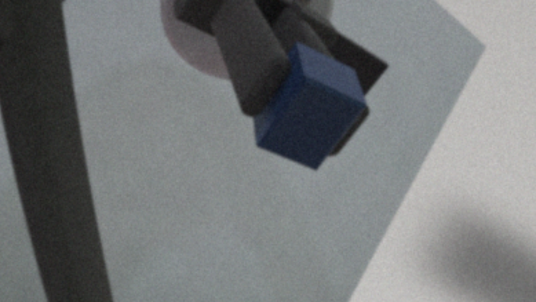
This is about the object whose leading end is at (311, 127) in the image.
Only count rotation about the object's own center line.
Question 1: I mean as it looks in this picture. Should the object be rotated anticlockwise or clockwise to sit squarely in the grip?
Clockwise
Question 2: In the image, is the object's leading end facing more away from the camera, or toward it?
Toward
